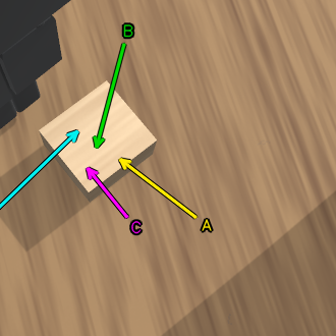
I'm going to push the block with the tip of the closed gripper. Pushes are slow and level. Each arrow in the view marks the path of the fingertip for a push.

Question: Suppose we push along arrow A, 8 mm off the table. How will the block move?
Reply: It slides along with almost no turn.
